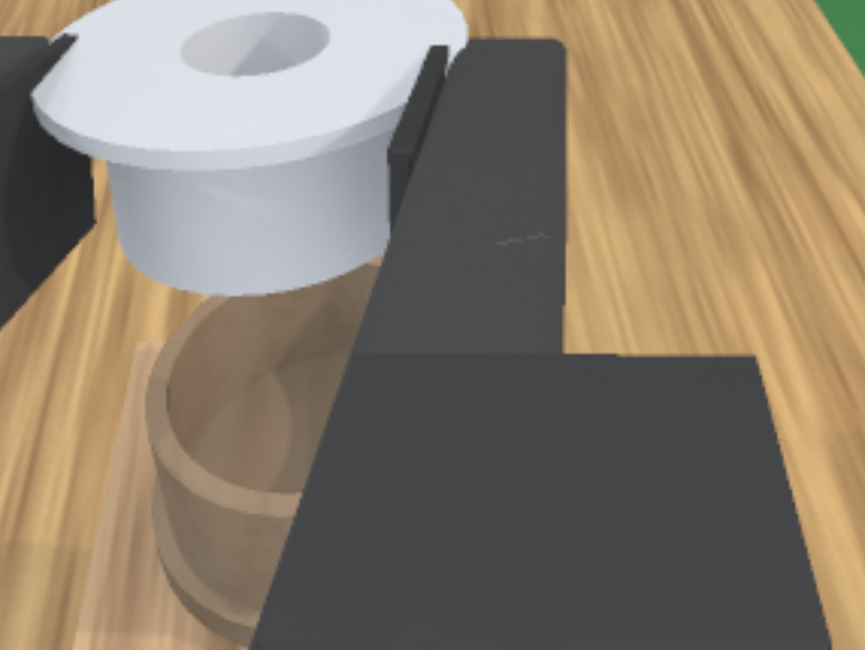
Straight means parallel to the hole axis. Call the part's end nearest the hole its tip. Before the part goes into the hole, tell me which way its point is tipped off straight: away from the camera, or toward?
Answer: Toward
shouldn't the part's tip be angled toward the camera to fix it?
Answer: no
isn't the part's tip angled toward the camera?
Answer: yes
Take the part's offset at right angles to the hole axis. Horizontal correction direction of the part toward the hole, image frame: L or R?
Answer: R
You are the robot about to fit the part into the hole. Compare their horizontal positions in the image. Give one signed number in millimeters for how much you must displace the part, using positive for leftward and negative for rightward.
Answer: -2 mm
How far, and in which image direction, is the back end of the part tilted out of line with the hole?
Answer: 1.8° to the right
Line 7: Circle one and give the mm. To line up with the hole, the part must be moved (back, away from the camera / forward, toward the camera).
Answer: Back, away from the camera, 5 mm
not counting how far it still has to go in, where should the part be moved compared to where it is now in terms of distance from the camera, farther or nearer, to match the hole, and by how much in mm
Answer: farther, 5 mm
